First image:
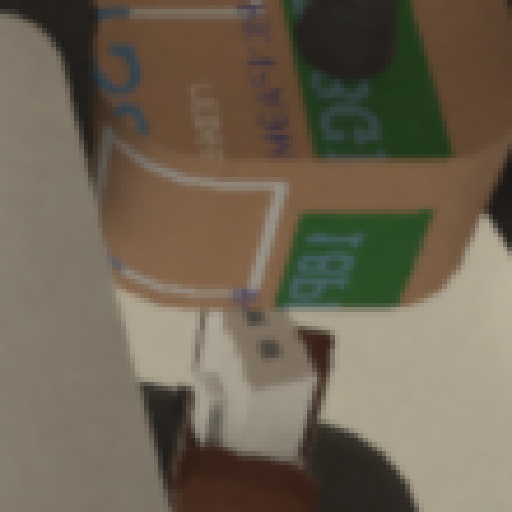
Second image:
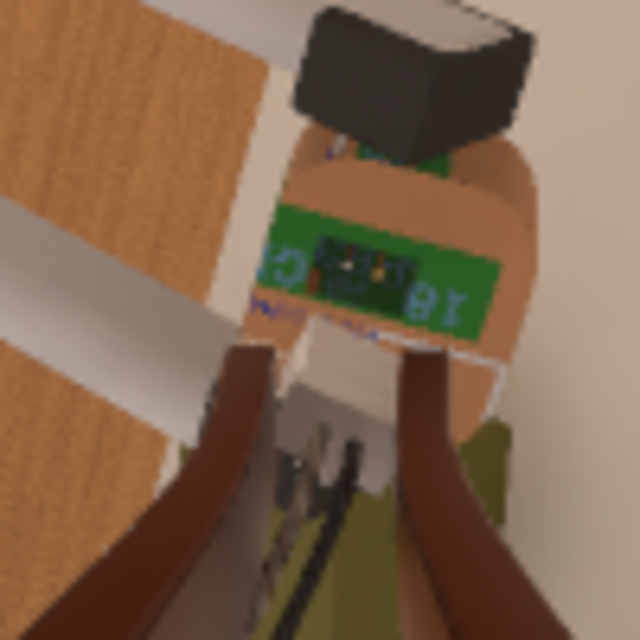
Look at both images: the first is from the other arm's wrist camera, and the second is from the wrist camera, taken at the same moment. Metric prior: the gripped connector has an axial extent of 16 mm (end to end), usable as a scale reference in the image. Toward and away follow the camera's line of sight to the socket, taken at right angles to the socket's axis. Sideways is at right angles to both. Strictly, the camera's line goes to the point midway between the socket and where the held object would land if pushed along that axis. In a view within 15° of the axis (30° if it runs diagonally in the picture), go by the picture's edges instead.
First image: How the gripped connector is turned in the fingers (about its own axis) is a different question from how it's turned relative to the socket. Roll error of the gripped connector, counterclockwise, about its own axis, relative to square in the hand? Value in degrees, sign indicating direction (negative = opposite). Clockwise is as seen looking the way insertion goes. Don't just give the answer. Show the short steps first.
Across its leading end, its midline runs from (229, 340) to (294, 324)
Square in the fingers, that would run from (227, 324) to (297, 339)
So it's rolled about 28° clockwise
Answer: -28
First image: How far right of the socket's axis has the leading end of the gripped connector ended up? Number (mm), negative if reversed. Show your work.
Leading end at (262, 332), socket at (300, 193)
Gap along the axis ≈ 19.5 mm
Pushed straight in, it lands at (302, 193)
Its miss has a component of 1.9 px right
Scale that way ≈ 14.29 px/mm
Offset = 1.9 / 14.29 = 0.1 mm
Answer: 0.1
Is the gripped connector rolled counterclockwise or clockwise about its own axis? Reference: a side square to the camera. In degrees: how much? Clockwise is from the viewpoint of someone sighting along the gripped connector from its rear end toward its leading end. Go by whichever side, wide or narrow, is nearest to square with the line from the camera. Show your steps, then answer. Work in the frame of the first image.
Across its leading end, its midline runs from (229, 340) to (294, 324)
Square to the camera, that would run from (228, 323) to (296, 341)
So it's rolled about 31° clockwise
Answer: 31° clockwise
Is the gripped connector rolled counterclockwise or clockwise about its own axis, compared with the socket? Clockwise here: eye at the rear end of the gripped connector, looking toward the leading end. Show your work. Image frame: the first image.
Across its leading end, its midline runs from (229, 340) to (294, 324)
Matched to the socket, that would run from (227, 333) to (296, 331)
So it's rolled about 13° clockwise
Answer: clockwise
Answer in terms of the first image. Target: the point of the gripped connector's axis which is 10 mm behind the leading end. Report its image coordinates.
(250, 391)
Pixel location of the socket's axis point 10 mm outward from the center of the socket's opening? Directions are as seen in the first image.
(279, 267)
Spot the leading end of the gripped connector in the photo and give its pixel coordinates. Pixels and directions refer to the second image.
(346, 362)
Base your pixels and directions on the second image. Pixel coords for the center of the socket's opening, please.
(361, 276)
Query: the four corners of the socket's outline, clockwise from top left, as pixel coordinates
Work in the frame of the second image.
(319, 234), (420, 261), (403, 319), (303, 292)
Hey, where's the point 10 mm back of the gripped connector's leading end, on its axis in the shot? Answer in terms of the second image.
(340, 407)
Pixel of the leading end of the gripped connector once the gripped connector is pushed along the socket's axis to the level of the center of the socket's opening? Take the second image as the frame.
(361, 275)
